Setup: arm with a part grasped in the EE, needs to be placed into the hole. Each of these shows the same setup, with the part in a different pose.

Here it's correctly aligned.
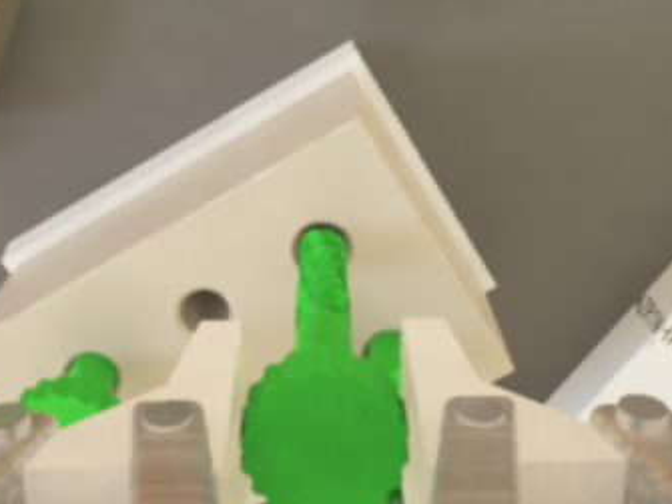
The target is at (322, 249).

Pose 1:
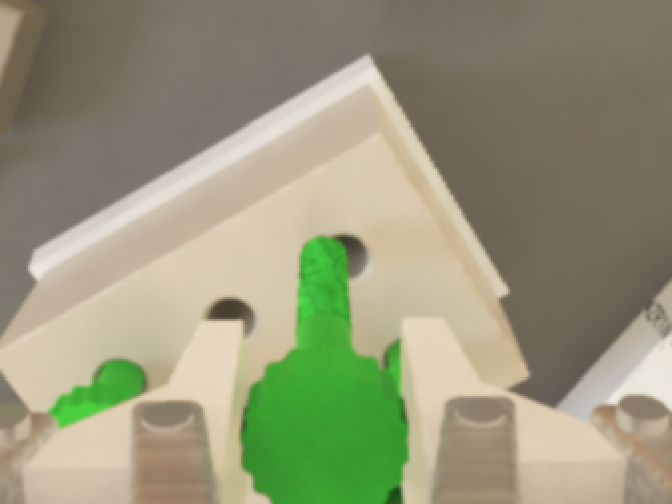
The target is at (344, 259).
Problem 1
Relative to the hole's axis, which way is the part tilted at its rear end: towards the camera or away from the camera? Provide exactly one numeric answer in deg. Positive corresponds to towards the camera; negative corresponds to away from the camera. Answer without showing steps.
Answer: 2

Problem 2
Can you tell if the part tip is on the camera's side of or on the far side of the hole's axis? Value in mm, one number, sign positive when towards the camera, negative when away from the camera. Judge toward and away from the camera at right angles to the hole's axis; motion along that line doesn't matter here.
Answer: 3
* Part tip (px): (322, 256)
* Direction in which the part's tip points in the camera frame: [-0.01, -0.23, 0.97]

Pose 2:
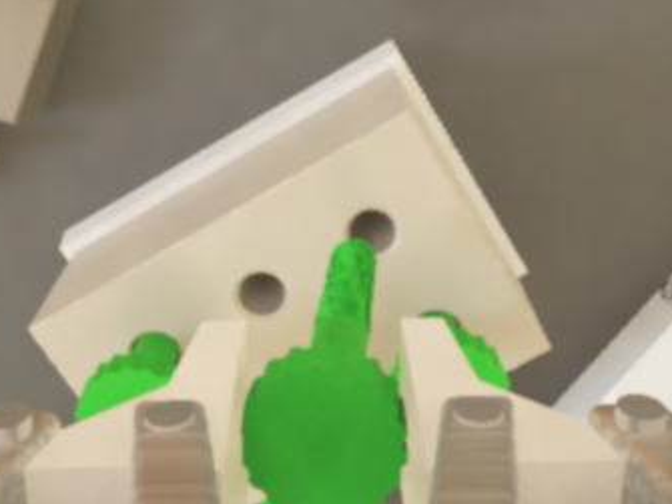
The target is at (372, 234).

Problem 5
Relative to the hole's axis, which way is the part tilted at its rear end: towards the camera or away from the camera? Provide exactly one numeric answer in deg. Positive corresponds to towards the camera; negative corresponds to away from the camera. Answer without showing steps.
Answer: 3

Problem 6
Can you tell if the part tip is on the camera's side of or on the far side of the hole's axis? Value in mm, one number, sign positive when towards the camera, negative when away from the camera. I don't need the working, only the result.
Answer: 0
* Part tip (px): (353, 260)
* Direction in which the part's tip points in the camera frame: [0.09, -0.22, 0.97]

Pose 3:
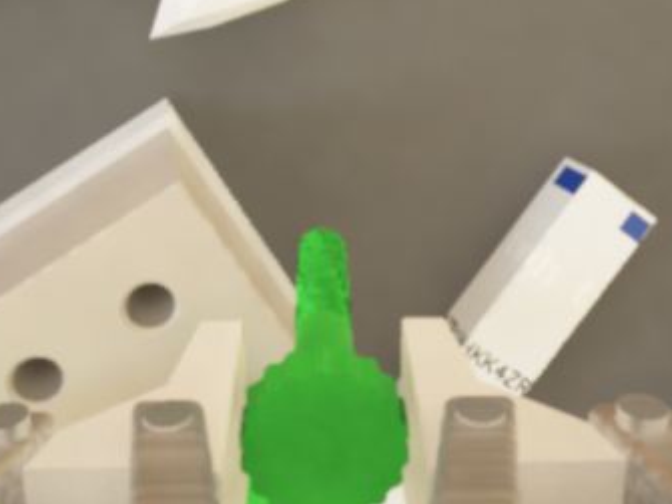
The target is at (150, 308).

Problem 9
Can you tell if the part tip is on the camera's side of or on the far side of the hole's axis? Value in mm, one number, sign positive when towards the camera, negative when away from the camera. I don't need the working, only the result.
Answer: 6
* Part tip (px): (322, 249)
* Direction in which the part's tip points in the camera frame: [-0.01, -0.26, 0.97]

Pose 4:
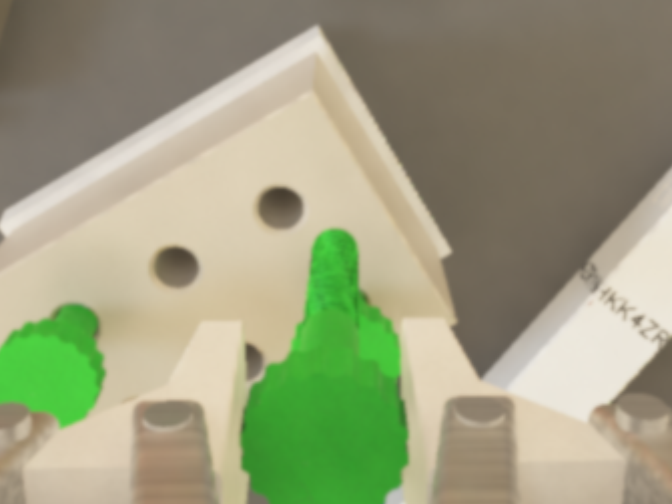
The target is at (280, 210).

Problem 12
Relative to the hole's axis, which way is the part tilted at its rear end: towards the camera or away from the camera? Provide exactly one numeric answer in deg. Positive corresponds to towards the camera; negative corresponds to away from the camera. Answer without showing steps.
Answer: 0

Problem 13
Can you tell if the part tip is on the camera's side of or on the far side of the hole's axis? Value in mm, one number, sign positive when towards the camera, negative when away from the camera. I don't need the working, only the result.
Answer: 1
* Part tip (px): (335, 248)
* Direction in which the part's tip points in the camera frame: [0.03, -0.26, 0.97]

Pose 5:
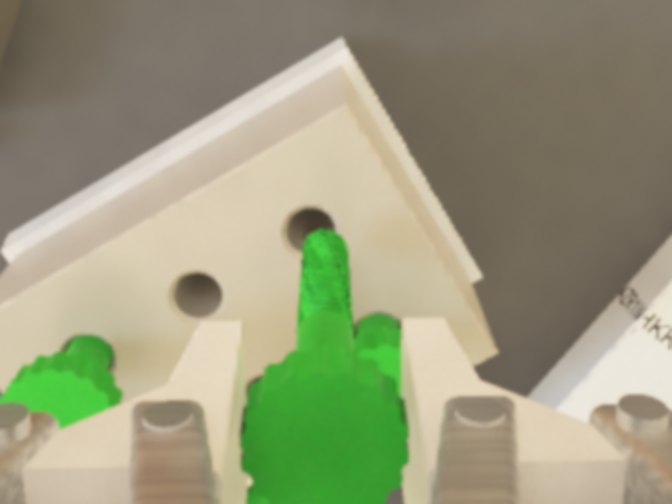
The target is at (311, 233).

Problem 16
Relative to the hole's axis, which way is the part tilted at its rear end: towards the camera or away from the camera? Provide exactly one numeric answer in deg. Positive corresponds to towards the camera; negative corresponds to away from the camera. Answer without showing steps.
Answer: -1

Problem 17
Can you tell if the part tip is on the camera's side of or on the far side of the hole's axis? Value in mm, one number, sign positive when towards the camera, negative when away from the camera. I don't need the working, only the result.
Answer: -1
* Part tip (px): (325, 250)
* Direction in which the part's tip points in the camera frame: [0.00, -0.25, 0.97]

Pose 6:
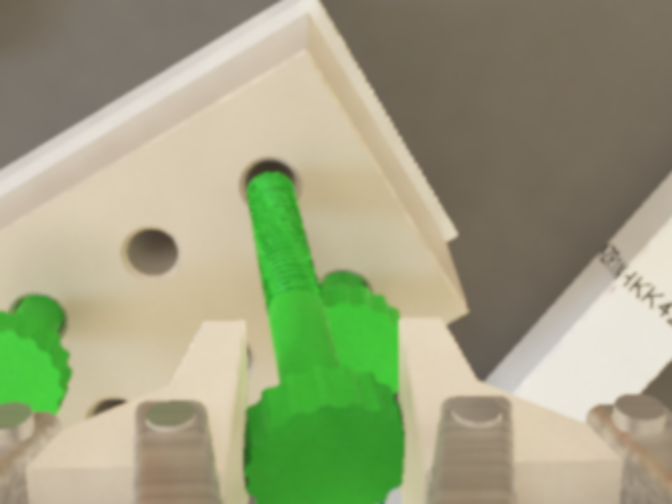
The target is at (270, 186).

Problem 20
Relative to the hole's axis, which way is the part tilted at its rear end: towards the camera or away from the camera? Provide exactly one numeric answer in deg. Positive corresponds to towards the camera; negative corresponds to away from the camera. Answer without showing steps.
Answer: -12

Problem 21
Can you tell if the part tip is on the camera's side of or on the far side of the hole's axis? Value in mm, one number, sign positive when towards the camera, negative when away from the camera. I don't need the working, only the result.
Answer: 0
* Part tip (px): (270, 191)
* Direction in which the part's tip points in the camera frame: [-0.17, -0.48, 0.86]
